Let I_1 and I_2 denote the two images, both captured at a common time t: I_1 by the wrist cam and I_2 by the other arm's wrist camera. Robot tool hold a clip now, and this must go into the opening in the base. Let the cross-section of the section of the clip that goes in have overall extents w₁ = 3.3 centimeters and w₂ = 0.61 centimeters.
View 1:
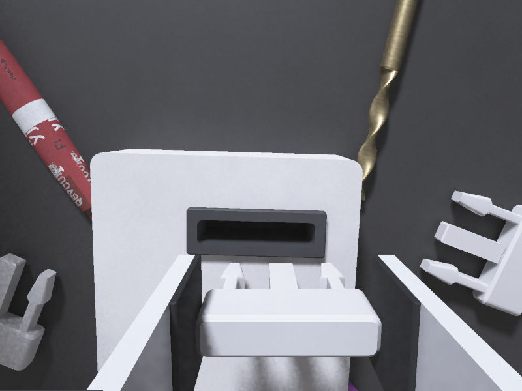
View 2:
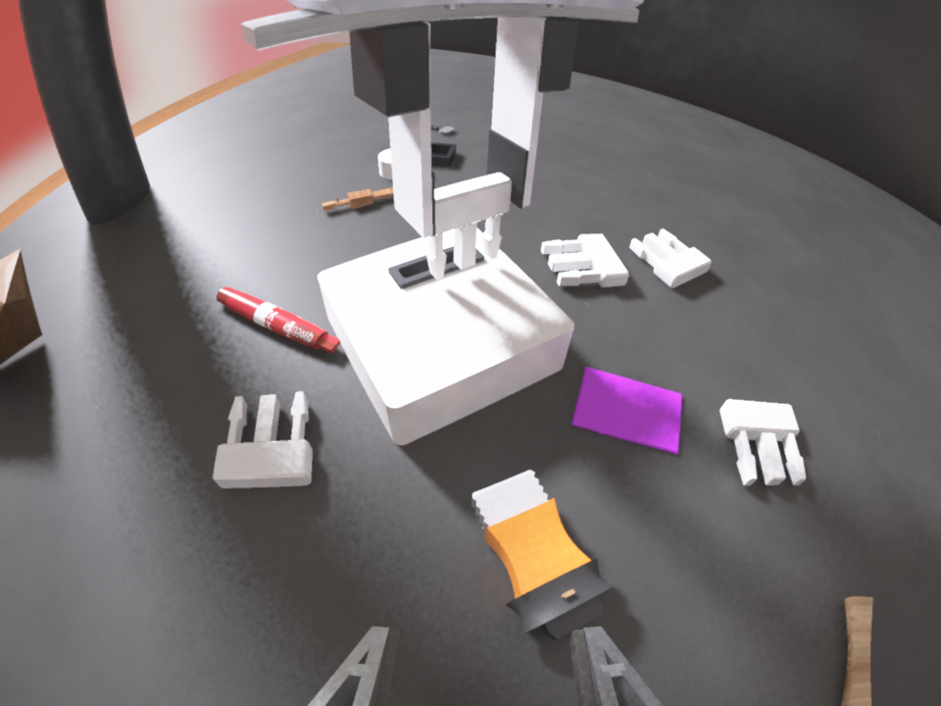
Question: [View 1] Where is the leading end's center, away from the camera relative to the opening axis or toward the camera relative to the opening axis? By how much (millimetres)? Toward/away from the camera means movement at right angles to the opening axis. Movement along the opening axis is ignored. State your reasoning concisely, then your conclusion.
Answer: View 1: leading end at [280, 272], opening at [256, 233]
View 2: leading end at [464, 264], opening at [436, 261]
Let g be the gap along the axis, d the offset away from view 1's camera, and s the offset to the right in view 1
s ≈ 6.7 mm
In view 1 it looks 10.6 mm out along the axis: 0.25 g + 0.96 d - 0.11 s = 10.6
In view 2 it looks -1.5 mm out along the axis: 0.79 g - 0.53 d + 0.31 s = -1.5
Solving: g = 2.9 mm, d = 11.1 mm
Answer: away, 11.1 mm
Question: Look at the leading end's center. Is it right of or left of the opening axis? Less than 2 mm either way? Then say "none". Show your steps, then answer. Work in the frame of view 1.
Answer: Leading end at [280, 272], opening at [256, 233]
Gap along the axis ≈ 2.8 mm
Pushed straight in, it lands at [280, 269]
Its miss has a component of 22.9 px right
Scale that way ≈ 3.41 px/mm
Offset = 22.9 / 3.41 = 6.7 mm
Answer: right
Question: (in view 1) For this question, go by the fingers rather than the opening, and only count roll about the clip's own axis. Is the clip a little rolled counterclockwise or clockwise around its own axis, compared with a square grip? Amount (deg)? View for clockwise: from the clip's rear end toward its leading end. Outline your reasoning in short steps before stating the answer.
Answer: Across its leading end, its midline runs from [229, 272] to [332, 272]
Square in the fingers, that would run from [229, 272] to [332, 272]
So it's rolled about 0°
Answer: 0°
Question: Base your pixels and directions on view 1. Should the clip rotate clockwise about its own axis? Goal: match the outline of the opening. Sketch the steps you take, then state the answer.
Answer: Across its leading end, its midline runs from [229, 272] to [332, 272]
Matched to the opening, that would run from [229, 271] to [332, 274]
So it's rolled about 2° counterclockwise
Answer: yes
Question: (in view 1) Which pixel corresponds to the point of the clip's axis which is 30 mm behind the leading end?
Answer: [286, 321]
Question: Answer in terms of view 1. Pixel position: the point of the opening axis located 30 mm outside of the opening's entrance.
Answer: [253, 268]
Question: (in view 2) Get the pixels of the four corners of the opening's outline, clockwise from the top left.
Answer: [397, 269], [467, 245], [475, 254], [404, 278]
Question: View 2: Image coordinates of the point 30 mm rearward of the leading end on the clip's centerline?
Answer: [466, 202]
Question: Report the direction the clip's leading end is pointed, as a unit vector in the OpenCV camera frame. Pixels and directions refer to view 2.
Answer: [-0.03, 0.65, 0.76]
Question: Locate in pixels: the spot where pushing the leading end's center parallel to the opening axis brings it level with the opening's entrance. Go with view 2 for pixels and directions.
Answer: [464, 269]
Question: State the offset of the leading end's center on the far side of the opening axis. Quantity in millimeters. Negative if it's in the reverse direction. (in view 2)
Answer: -5.6
